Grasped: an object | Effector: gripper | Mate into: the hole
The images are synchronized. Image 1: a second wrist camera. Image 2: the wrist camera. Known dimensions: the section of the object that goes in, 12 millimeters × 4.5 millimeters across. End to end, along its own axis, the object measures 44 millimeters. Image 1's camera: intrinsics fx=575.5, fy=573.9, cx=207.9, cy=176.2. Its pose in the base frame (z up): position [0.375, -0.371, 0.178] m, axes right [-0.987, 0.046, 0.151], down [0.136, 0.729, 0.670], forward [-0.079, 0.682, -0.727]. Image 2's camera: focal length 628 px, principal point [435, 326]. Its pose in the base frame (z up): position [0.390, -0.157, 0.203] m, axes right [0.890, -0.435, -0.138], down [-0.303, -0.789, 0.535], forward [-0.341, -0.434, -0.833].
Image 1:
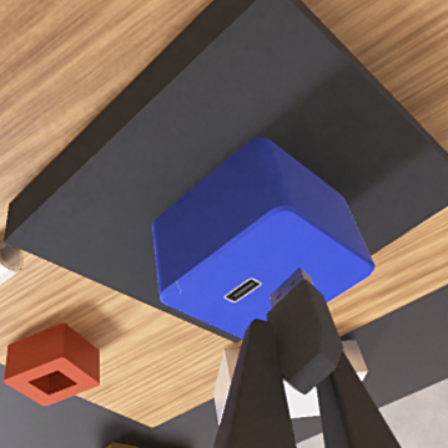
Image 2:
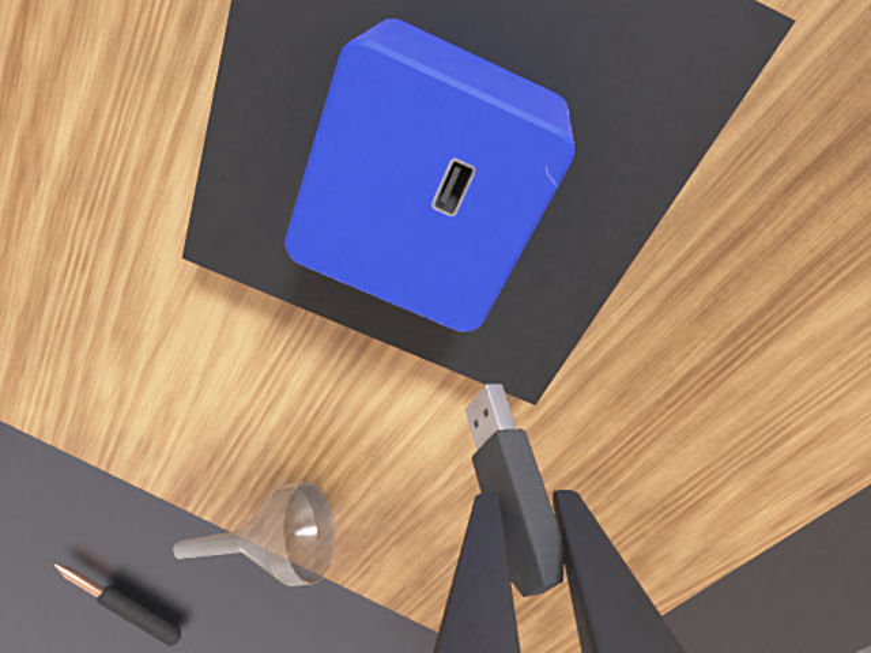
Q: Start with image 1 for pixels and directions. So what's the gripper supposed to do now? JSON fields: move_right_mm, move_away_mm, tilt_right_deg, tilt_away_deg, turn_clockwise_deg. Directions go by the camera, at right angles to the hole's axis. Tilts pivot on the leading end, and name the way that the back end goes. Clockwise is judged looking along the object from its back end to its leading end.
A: {"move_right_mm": -14.6, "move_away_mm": 38.7, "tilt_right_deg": 3, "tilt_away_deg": 32, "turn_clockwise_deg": 1}
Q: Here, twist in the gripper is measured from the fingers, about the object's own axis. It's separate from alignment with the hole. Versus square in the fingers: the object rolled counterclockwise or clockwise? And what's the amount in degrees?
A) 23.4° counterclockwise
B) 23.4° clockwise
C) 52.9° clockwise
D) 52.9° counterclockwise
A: B
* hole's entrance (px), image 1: [242, 290]
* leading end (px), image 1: [289, 286]
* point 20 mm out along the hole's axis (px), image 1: [254, 338]
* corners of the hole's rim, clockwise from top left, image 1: [225, 296], [250, 278], [260, 283], [234, 301]
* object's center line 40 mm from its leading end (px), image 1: [309, 363]
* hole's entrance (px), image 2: [453, 188]
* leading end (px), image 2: [482, 396]
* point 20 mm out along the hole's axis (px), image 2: [442, 220]
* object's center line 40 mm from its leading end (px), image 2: [536, 569]
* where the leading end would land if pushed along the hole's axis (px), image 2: [490, 328]
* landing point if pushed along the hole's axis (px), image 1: [265, 209]
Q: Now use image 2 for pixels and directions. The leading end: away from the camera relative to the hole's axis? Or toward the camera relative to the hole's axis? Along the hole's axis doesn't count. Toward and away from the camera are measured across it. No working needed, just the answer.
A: away
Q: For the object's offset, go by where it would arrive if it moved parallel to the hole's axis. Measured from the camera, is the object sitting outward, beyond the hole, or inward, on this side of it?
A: Outward
